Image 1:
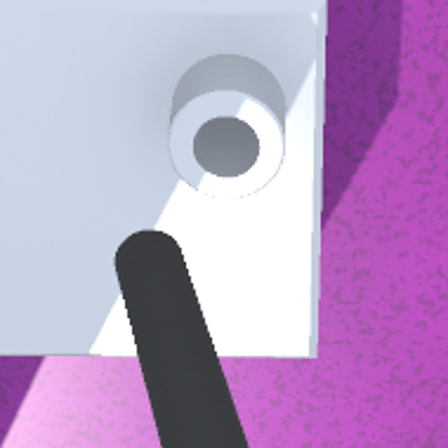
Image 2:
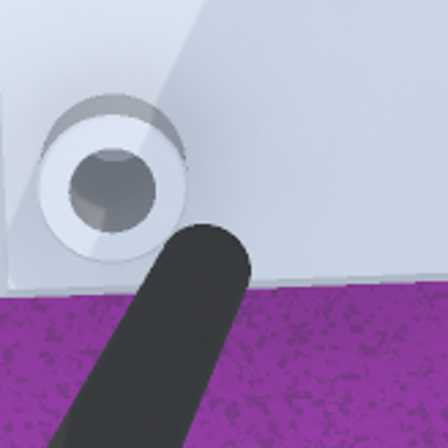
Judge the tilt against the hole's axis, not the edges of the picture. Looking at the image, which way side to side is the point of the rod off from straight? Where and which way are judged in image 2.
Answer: Right
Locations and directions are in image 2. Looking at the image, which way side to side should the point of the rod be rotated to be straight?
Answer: Left
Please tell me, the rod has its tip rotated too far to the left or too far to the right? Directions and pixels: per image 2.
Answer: Too far to the right.
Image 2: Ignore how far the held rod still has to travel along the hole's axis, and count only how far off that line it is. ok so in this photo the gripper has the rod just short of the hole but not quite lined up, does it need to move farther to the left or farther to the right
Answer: farther to the left
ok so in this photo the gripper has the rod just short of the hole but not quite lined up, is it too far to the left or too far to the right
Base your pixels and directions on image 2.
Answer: too far to the right
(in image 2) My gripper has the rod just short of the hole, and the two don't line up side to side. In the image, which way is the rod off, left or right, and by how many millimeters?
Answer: Right, 8.2 mm
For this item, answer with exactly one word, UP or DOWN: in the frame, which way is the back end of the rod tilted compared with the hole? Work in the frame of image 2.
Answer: DOWN
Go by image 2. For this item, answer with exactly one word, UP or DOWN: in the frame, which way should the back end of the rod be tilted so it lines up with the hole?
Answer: UP
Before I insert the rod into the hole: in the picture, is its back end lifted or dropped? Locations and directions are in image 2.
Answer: Dropped
